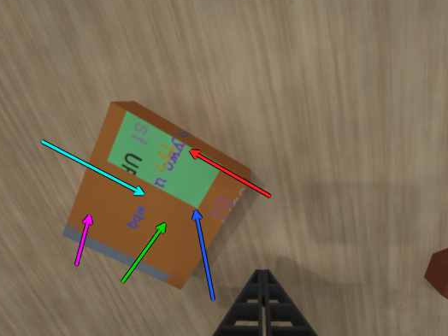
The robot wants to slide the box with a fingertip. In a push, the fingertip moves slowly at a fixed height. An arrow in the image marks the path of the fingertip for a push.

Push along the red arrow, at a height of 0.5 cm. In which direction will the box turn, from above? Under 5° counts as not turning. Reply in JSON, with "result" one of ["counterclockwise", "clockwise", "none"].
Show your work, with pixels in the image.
The push goes from [269, 196] to [191, 151].
In the image, it goes mostly left.
The center of mass is at [159, 201]. Projected to the push's height, it's at [163, 196].
The push's line passes above the center of mass.
Pushing left, above the center of mass, turns it counterclockwise.
Answer: {"result": "counterclockwise"}
